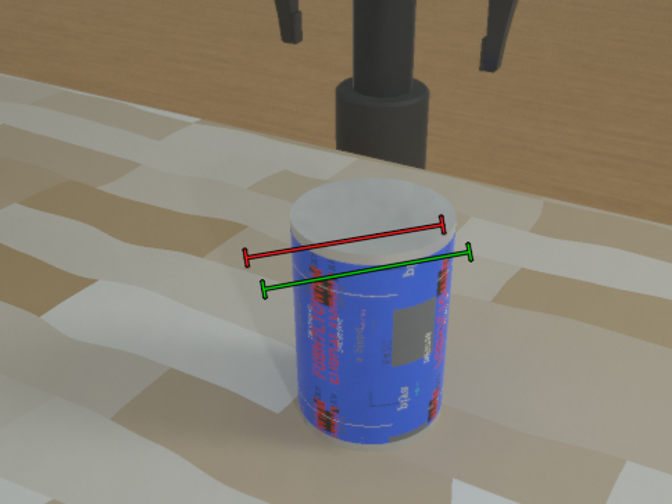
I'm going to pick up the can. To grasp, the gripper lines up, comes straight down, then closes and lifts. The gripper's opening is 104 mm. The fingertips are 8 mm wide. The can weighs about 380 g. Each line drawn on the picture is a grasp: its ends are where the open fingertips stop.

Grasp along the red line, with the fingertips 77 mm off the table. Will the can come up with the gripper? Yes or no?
No
